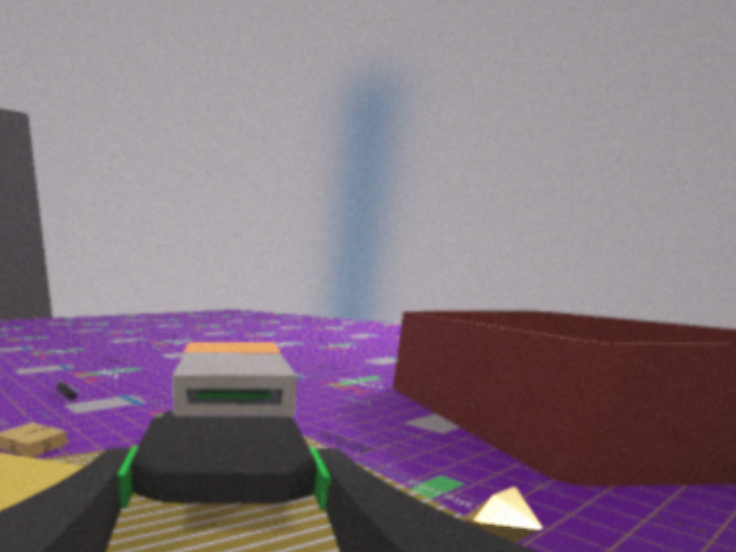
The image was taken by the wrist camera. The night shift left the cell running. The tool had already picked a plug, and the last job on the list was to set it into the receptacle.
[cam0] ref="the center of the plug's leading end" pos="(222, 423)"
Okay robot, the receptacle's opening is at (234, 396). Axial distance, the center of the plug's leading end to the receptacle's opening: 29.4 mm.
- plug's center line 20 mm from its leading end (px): (223, 447)
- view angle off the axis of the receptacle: 14 degrees
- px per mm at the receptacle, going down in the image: 2.8
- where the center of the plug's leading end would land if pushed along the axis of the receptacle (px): (223, 398)
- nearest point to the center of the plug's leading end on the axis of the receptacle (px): (236, 421)
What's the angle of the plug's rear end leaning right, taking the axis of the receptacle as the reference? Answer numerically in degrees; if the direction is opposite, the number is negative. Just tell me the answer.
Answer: 0
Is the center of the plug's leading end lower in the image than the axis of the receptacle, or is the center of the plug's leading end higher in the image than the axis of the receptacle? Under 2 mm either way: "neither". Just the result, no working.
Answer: neither
